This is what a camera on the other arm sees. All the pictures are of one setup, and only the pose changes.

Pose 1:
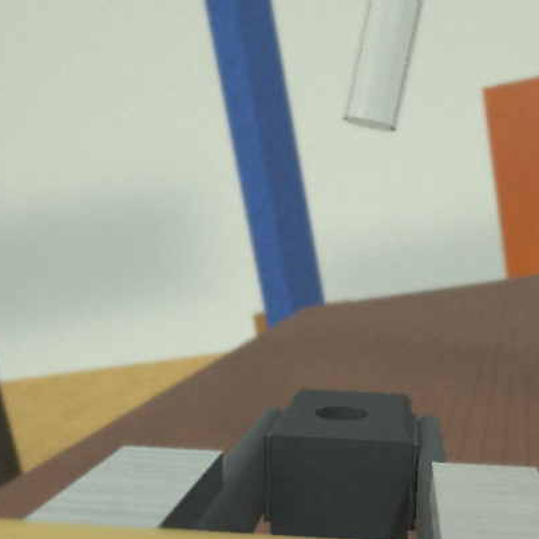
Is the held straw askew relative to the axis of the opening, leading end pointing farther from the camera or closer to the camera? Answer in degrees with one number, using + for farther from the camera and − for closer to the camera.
-2
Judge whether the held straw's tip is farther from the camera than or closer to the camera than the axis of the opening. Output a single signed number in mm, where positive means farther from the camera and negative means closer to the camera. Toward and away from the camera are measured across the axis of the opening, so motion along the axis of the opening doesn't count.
-10.1
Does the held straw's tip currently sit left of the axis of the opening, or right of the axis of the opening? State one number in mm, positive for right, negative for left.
3.4
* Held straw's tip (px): [369, 124]
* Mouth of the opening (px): [341, 413]

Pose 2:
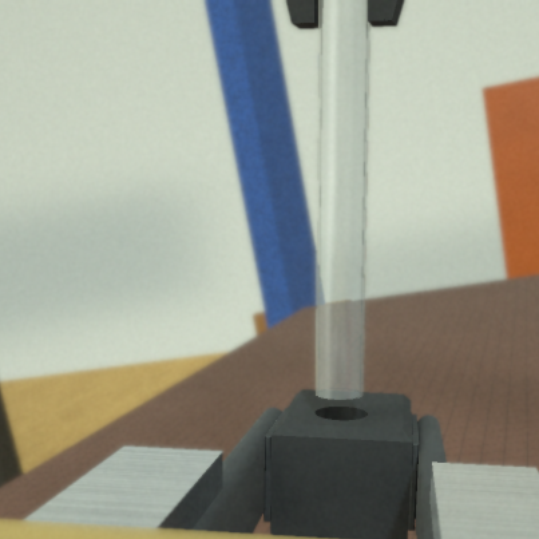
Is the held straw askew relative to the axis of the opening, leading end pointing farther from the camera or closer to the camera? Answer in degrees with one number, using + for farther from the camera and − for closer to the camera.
0
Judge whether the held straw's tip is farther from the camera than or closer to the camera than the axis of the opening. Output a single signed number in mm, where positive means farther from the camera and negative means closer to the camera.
-1.8
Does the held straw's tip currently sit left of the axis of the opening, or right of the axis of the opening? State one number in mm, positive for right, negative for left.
-0.5
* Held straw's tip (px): [339, 393]
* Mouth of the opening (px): [341, 413]

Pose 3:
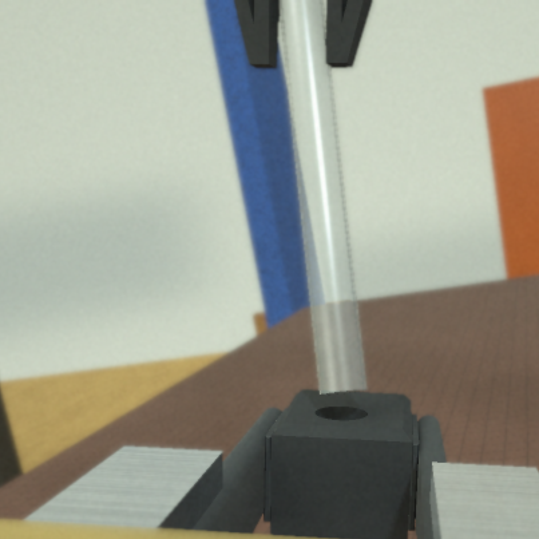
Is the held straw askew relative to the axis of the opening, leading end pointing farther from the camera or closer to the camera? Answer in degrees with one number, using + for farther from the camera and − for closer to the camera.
-17
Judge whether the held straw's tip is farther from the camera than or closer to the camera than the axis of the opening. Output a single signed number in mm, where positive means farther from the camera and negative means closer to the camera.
-0.4
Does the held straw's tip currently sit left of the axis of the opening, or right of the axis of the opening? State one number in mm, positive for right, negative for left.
0.3
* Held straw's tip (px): [343, 392]
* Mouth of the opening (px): [341, 413]

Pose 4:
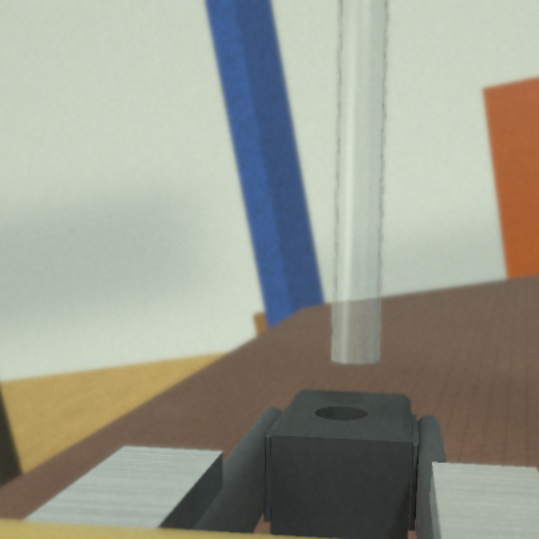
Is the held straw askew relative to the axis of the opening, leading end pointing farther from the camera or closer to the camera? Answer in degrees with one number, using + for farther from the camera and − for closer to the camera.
-4
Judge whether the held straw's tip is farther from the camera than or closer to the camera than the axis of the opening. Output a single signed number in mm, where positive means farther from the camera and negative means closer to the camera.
-0.4
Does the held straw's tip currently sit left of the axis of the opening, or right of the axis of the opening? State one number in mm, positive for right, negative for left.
2.5
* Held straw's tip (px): [355, 360]
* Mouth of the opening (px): [341, 413]

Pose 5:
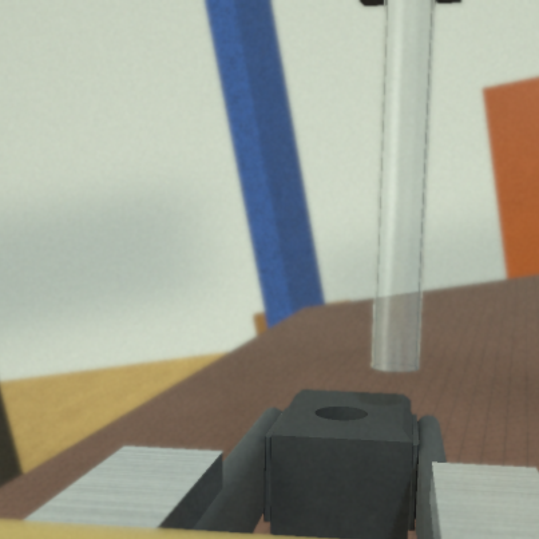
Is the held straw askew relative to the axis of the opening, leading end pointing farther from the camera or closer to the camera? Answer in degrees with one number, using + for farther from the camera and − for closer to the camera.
-1
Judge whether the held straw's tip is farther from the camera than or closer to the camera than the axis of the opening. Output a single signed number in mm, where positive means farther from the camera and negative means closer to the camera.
0.9
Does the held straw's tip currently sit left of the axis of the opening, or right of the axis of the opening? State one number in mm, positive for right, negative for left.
10.4
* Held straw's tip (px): [395, 367]
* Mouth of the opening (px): [341, 413]

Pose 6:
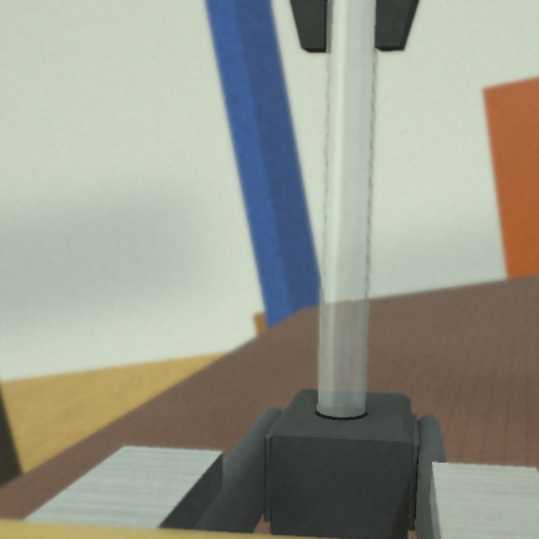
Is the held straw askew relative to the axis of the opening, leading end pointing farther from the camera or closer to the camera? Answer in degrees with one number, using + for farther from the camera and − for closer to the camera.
0
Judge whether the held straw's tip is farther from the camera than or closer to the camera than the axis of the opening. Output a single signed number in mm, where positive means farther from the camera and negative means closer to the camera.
0.0
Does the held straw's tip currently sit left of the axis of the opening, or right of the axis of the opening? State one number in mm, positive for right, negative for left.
0.0
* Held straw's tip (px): [341, 410]
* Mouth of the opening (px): [341, 413]

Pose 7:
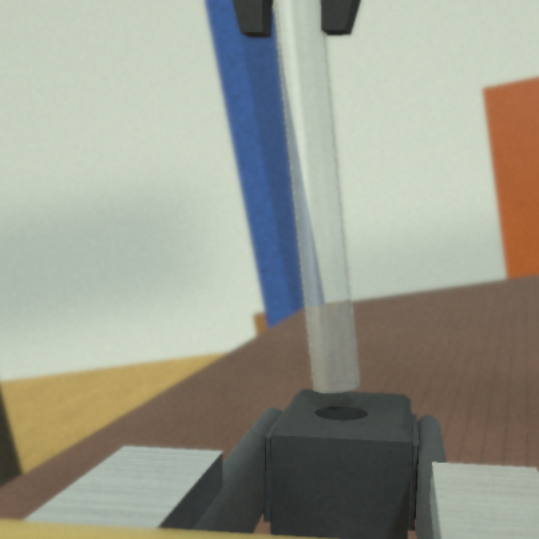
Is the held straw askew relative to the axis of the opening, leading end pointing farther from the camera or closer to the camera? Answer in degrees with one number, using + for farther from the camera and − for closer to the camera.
0
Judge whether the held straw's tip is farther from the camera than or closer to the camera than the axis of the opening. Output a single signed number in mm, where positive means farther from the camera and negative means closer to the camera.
3.7
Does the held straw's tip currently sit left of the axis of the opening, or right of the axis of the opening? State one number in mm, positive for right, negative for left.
-1.1
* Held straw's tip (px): [336, 387]
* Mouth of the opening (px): [341, 413]
